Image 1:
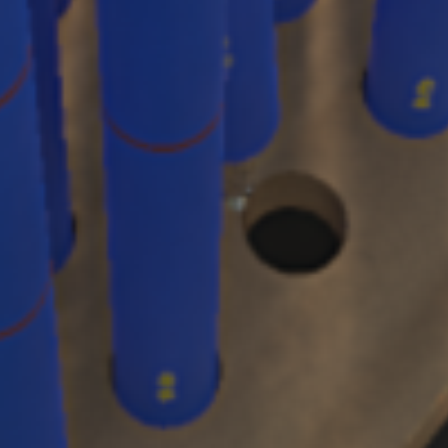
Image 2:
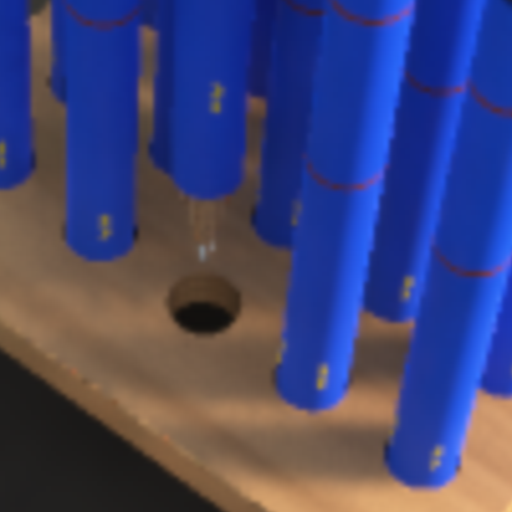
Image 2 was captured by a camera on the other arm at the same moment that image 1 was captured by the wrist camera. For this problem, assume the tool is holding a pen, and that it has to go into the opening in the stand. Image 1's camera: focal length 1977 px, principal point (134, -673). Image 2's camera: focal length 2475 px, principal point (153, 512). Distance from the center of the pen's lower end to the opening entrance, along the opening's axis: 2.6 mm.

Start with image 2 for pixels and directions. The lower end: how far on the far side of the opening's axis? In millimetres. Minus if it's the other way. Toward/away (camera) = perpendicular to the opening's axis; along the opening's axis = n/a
5.7
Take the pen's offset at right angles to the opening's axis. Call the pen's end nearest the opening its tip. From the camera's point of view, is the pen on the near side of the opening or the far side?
The far side.
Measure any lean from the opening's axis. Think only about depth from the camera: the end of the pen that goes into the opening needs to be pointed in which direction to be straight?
Away from the camera
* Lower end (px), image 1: (236, 206)
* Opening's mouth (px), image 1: (295, 222)
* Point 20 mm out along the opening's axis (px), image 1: (303, 115)
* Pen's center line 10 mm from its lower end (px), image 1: (231, 156)
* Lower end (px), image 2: (204, 258)
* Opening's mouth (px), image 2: (204, 303)
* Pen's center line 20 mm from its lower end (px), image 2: (208, 161)
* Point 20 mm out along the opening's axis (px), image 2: (211, 217)
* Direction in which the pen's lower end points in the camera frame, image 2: [-0.01, 0.54, 0.84]
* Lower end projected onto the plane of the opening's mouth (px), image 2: (203, 269)
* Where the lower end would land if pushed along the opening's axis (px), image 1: (236, 219)
